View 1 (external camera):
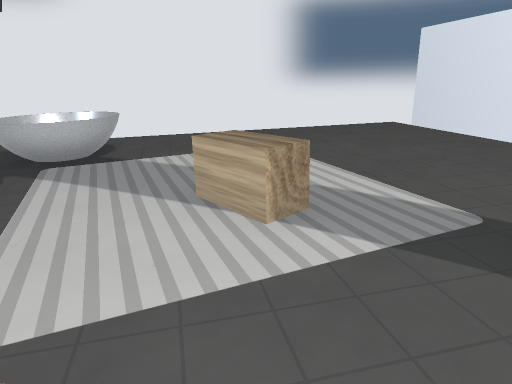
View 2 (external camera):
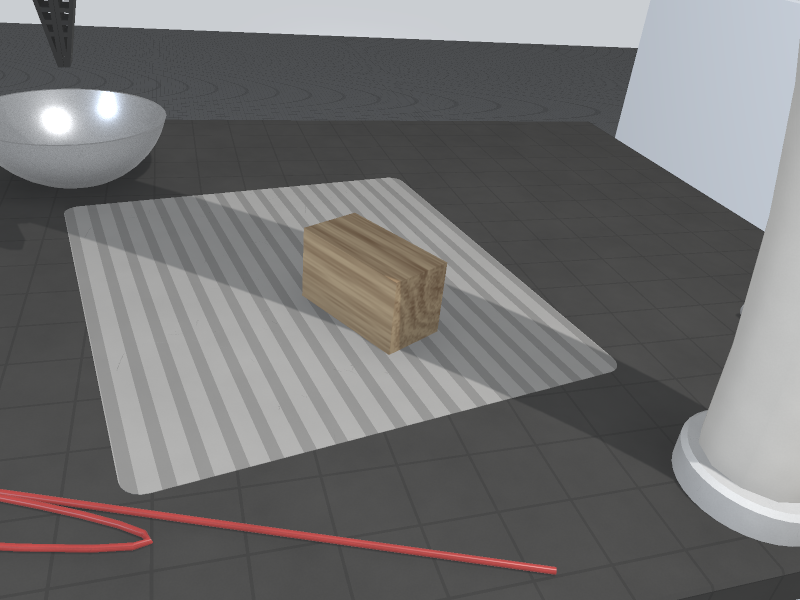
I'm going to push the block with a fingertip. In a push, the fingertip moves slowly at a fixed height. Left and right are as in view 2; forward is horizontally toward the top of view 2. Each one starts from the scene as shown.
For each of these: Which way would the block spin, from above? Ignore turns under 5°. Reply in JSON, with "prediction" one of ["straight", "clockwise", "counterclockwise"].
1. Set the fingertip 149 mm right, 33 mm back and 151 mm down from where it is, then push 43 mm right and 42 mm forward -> {"prediction": "clockwise"}
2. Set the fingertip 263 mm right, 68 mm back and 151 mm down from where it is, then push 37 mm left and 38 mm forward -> {"prediction": "straight"}
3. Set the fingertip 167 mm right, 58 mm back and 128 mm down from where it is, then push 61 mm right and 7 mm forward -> {"prediction": "counterclockwise"}
